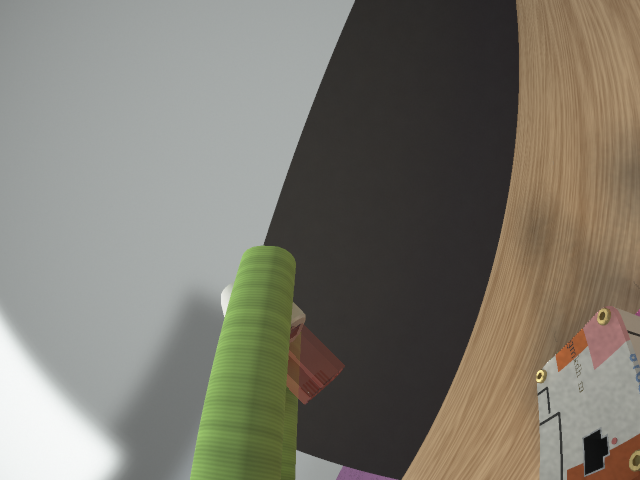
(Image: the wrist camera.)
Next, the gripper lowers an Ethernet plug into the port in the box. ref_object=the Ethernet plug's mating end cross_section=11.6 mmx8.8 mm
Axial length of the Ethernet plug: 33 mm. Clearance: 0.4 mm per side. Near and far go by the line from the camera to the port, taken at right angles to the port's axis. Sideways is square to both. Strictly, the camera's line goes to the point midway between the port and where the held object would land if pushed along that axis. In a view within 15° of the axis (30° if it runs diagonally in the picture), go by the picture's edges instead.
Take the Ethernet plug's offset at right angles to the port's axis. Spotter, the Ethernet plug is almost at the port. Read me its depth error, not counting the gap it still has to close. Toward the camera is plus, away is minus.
-2 mm
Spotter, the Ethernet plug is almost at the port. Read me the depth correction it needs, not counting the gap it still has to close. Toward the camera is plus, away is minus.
+2 mm
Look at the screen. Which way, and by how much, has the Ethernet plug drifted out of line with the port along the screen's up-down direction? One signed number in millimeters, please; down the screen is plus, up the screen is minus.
-5 mm
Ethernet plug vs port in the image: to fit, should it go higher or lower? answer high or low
low
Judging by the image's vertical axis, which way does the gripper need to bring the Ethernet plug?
Down
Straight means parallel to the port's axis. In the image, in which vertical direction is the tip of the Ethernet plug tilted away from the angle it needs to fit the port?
Down
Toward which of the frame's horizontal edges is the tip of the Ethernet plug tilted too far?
Toward the bottom edge
